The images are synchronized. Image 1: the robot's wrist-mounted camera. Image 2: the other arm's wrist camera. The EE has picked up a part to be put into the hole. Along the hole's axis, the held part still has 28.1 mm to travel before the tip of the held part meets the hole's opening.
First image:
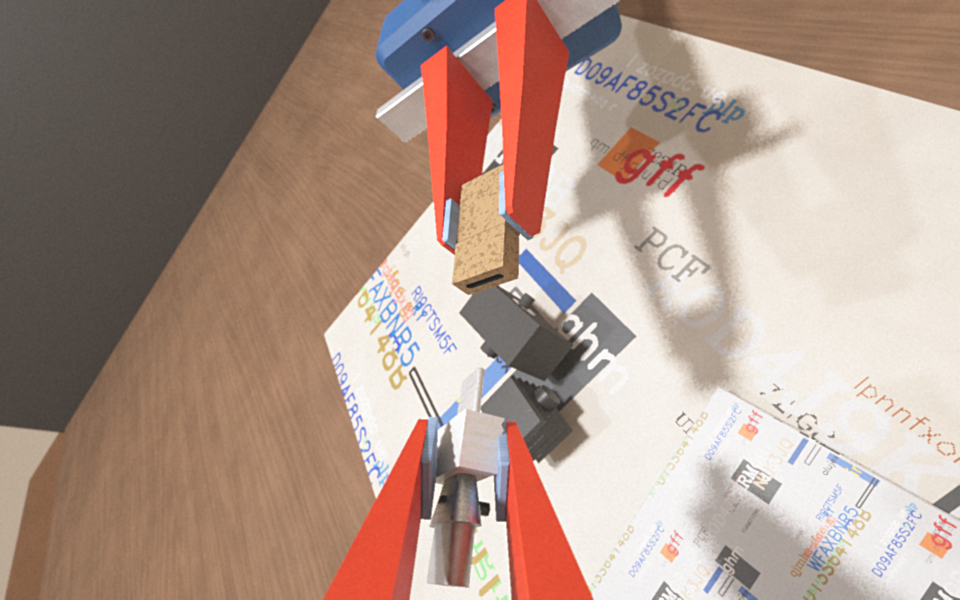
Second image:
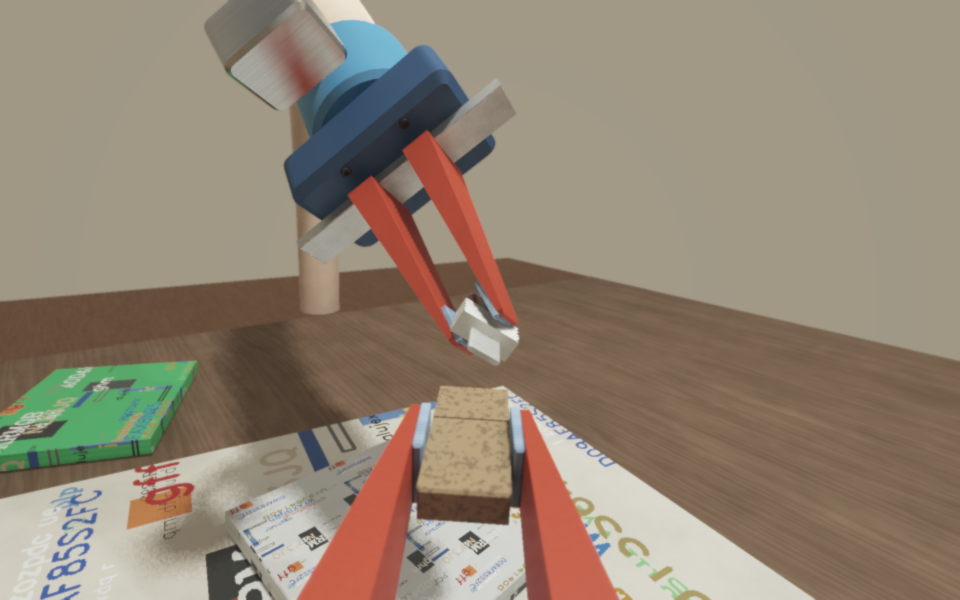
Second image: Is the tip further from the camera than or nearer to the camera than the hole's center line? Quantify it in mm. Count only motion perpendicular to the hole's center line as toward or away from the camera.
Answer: further, 0.1 mm
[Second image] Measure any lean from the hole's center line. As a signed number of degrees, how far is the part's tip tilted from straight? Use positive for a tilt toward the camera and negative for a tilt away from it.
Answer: -5°
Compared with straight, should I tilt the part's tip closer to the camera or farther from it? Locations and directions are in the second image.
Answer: Closer to the camera.
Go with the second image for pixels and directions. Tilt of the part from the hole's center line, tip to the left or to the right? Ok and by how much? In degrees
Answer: 0°
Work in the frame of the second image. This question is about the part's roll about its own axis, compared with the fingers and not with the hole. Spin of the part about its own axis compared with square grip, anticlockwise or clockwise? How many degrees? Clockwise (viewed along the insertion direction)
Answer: clockwise, 21°
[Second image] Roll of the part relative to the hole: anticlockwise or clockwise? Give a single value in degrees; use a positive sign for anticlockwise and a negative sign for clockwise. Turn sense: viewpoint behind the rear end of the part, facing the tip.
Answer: 30
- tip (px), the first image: (473, 375)
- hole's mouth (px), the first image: (484, 281)
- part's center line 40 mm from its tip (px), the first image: (451, 549)
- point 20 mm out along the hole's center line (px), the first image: (480, 345)
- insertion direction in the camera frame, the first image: [0.07, -0.87, 0.49]
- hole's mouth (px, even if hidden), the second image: (473, 400)
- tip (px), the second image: (483, 355)
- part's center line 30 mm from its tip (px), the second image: (485, 316)
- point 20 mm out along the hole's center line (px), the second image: (477, 366)
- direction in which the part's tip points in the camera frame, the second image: [-0.04, 0.40, -0.92]
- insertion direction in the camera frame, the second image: [-0.04, 0.32, -0.95]
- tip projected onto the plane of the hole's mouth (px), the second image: (480, 401)
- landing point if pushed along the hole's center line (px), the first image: (479, 283)
